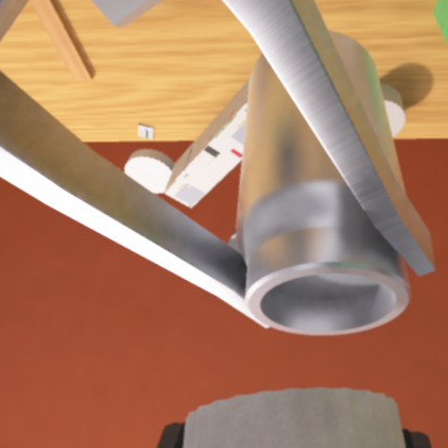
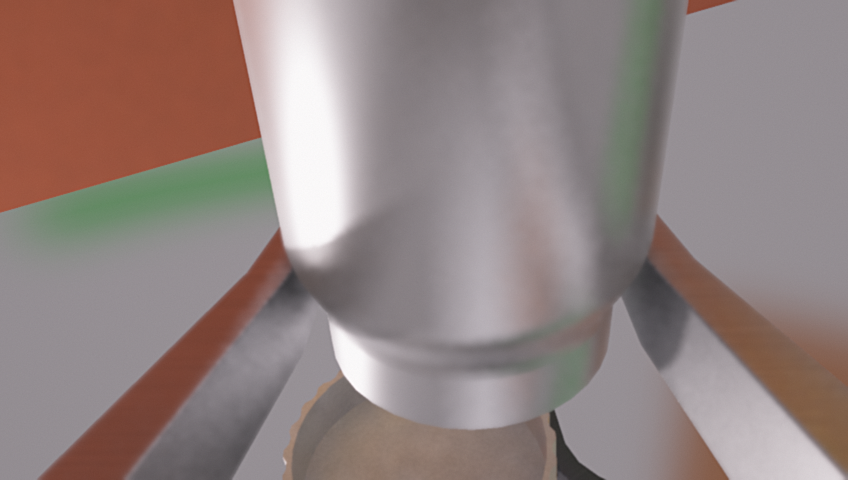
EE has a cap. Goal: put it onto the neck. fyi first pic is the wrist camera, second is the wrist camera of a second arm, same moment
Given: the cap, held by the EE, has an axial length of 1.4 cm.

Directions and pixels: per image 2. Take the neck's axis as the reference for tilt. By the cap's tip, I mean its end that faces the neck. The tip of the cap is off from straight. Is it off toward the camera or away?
toward

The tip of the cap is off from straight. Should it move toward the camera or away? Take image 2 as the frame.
away

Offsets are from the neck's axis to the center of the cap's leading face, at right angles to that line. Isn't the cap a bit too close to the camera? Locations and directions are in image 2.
Yes

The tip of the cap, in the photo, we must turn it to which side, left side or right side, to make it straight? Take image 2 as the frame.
right

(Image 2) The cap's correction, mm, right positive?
11.9 mm
